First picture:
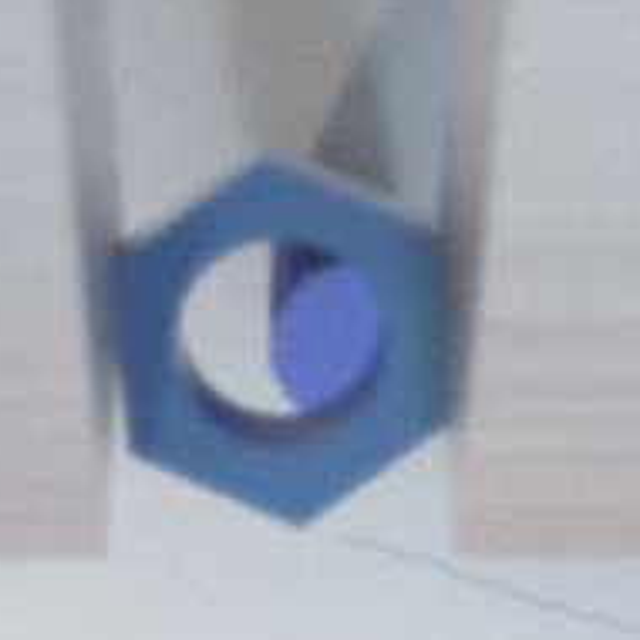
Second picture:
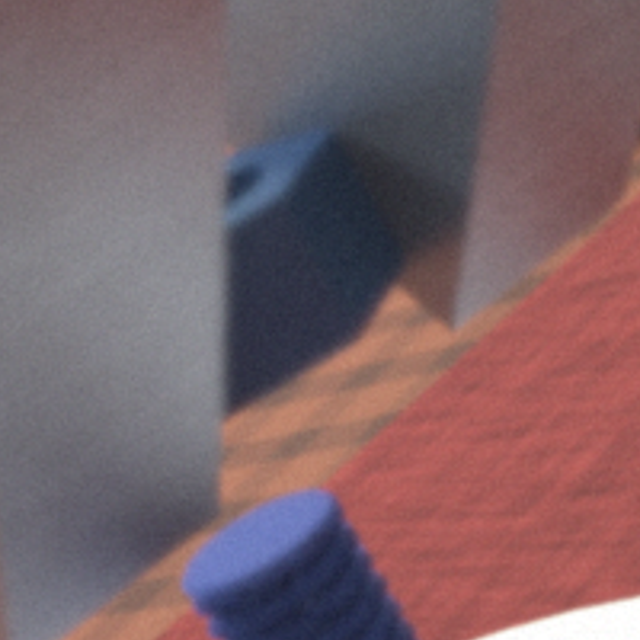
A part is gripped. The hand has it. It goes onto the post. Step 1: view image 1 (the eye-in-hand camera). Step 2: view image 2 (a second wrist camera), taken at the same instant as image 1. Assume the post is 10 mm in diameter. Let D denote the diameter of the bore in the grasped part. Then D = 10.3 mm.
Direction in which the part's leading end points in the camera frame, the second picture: [0.49, 0.84, 0.23]
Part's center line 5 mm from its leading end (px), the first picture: (281, 333)
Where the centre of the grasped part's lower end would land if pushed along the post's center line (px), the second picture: (342, 495)
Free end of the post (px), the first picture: (356, 346)

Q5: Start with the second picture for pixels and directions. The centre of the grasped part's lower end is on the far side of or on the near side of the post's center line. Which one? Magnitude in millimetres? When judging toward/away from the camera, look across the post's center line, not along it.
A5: Near side, 1.2 mm

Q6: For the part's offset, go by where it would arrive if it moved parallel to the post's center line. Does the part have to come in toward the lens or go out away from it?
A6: out
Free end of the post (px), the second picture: (256, 538)
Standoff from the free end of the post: 9.0 mm
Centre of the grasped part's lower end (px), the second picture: (259, 354)
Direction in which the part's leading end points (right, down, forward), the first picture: [0.00, -0.20, 0.98]
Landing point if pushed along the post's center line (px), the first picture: (281, 289)
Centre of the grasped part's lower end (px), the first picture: (281, 316)
